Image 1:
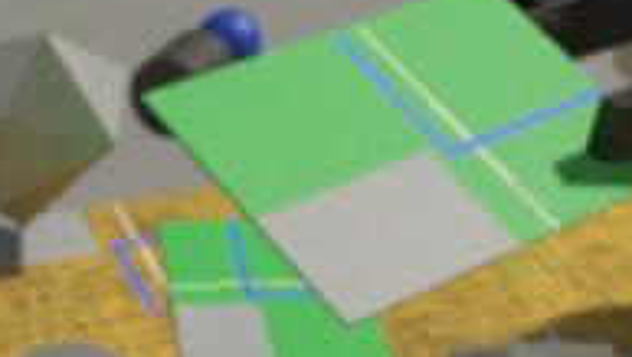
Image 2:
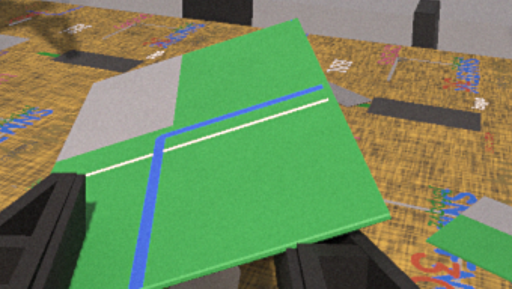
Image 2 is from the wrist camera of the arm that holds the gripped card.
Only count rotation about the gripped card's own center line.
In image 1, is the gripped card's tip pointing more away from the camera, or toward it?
Toward

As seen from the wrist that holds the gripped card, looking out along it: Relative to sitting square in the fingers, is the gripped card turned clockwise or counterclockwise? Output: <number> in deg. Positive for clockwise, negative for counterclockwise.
-20
